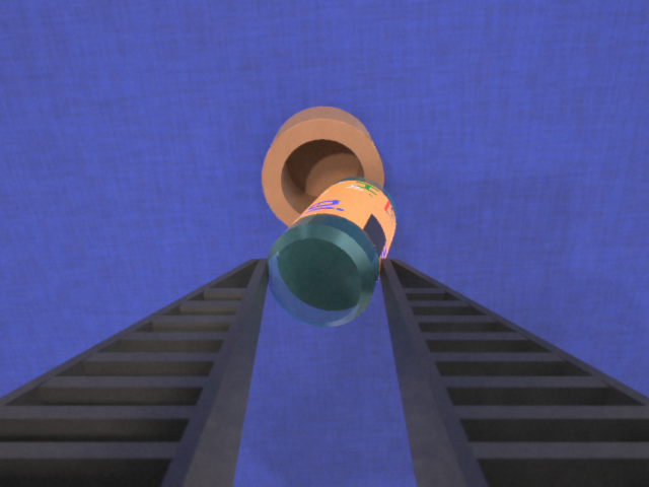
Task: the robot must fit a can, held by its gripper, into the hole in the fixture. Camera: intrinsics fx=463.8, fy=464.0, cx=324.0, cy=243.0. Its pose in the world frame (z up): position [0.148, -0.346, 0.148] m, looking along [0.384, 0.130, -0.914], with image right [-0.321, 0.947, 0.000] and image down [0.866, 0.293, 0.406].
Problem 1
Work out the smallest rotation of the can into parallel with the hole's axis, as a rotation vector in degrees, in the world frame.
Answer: [-15, -2, 0]

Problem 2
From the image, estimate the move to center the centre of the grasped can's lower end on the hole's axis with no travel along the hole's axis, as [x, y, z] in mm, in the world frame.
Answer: [-3.9, -11.5, 0.0]

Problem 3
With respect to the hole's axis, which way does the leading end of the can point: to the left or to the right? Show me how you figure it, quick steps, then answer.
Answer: Leading end at [358, 214]
30 mm back along its center line: [331, 256]
If it were straight, that would be at [367, 264]
The difference has a component of 35.1 px to the left
At about 4.74 px/mm, that's 35.1 / 4.74 = 7.4 mm
Its back end leans asin(7.4 / 30) = 14° that way, so its leading end points to the right
=> right

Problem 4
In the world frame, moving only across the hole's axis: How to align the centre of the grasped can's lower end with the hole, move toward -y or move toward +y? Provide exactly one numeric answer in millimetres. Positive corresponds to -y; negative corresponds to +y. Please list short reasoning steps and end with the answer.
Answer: Move to the right ≈ -8.7 mm, along [-0.42, 0.91, 0.00]
Move away from the viewer ≈ -8.4 mm, along [0.91, 0.42, 0.00]
y: -8.7 × 0.91 + -8.4 × 0.42 = -11.4 mm
=> 11.4

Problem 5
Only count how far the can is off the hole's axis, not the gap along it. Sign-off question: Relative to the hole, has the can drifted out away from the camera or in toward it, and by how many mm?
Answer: Out away from the camera, 8.4 mm

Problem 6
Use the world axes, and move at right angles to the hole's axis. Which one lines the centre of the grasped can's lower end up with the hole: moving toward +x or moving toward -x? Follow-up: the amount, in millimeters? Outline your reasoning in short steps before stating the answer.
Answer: Move to the right ≈ -8.7 mm, along [-0.42, 0.91, 0.00]
Move away from the viewer ≈ -8.4 mm, along [0.91, 0.42, 0.00]
x: -8.7 × -0.42 + -8.4 × 0.91 = -4.0 mm
=> 4.0 mm -x

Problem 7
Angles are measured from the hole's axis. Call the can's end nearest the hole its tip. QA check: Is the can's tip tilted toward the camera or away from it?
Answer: The tip is tilted 4° away from the camera.

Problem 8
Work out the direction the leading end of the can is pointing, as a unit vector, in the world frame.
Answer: [-0.04, 0.25, -0.97]
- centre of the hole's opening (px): [322, 181]
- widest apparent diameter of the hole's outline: 84 px
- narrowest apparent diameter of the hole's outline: 81 px
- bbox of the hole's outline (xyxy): [280, 139, 364, 220]
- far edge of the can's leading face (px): [360, 244]
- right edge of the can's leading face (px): [390, 213]
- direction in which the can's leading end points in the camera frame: [0.25, -0.35, 0.90]
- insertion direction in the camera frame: [0.00, -0.41, 0.91]
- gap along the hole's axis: 6.1 mm
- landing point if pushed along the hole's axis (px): [356, 206]
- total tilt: 15 degrees
